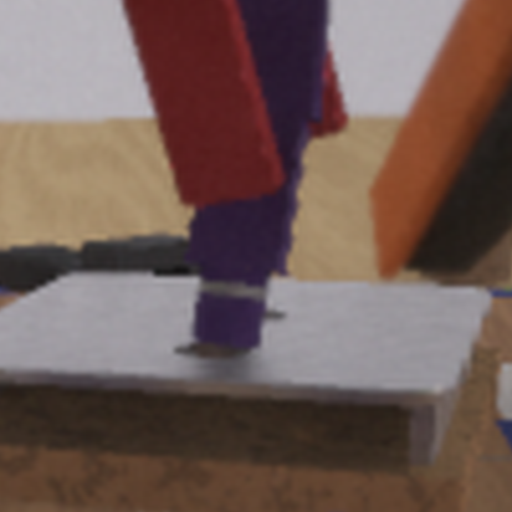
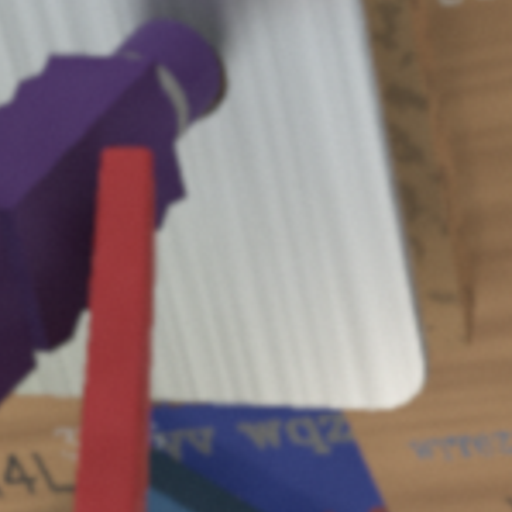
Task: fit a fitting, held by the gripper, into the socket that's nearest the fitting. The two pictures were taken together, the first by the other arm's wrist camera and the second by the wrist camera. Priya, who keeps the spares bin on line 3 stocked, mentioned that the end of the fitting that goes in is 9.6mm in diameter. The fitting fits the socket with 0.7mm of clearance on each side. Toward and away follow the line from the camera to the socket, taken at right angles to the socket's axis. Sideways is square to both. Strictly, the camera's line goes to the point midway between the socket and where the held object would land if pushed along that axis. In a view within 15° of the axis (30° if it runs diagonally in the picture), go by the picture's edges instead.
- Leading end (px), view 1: [224, 344]
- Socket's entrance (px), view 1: [212, 350]
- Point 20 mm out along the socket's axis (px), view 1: [216, 208]
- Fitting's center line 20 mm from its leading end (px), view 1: [246, 202]
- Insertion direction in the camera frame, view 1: [0.02, 0.97, 0.25]
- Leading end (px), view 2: [175, 63]
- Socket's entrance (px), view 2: [171, 74]
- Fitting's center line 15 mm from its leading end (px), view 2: [93, 151]
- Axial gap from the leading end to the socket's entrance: 1.1 mm
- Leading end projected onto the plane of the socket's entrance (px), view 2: [178, 57]
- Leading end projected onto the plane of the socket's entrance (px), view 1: [224, 352]
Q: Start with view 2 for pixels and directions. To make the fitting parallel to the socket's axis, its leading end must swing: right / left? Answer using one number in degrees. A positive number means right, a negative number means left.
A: -12
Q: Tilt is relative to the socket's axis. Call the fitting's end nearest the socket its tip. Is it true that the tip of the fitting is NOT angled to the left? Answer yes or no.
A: yes
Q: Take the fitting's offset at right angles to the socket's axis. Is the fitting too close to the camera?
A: Yes.
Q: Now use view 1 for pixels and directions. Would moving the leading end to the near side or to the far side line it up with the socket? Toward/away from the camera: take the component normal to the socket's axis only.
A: Far side
